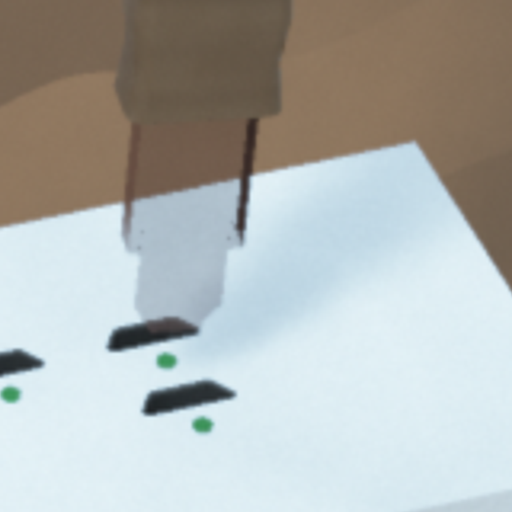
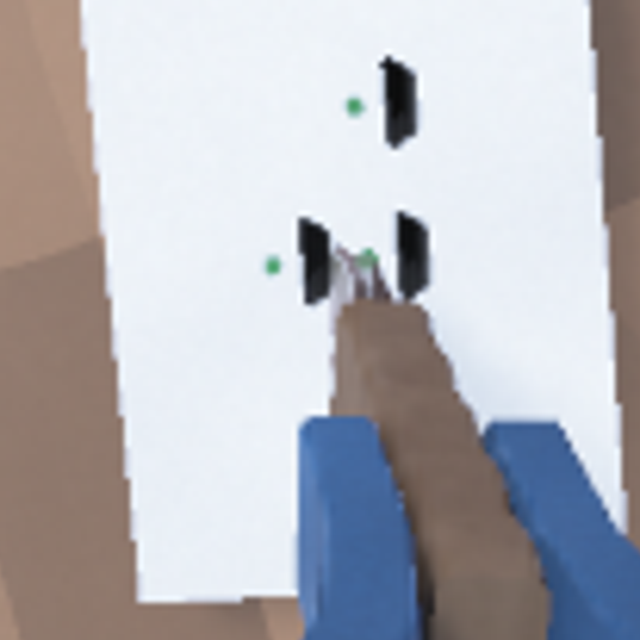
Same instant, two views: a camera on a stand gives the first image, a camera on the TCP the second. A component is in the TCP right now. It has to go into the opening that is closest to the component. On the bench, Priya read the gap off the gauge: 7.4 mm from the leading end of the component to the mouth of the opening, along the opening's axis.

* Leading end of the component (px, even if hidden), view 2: (338, 273)
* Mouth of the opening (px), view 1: (185, 396)
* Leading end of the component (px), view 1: (172, 327)
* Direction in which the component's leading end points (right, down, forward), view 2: [0.02, -0.19, 0.98]
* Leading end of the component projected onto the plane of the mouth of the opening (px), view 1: (168, 386)
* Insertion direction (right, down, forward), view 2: [0.10, -0.13, 0.99]
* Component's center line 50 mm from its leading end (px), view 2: (428, 517)
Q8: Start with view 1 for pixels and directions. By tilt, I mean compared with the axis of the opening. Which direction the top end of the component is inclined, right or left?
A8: It is inclined to the right.
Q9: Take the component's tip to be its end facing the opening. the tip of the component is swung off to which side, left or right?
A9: left
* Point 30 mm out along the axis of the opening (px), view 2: (332, 366)
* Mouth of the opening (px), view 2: (317, 262)
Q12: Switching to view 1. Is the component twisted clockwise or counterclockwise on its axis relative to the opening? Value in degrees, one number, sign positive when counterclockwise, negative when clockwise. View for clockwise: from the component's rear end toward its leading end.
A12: -9
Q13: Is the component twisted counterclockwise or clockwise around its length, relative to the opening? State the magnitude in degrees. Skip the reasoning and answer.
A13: Clockwise, 9 degrees
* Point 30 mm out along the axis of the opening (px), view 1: (204, 148)
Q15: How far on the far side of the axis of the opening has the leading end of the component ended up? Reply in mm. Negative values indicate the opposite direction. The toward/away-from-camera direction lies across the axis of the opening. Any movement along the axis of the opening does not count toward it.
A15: +1.2
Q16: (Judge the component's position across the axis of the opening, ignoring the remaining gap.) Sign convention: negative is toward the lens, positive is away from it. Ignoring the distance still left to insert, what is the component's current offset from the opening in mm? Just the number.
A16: 1.2
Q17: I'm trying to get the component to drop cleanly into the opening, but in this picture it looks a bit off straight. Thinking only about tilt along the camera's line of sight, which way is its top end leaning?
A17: Away from the camera
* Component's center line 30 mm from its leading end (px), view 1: (201, 57)
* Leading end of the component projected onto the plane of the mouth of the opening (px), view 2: (334, 250)
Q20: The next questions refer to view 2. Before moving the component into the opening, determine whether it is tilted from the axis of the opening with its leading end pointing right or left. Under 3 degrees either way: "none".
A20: Left
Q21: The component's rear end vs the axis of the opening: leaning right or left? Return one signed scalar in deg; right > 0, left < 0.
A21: +4
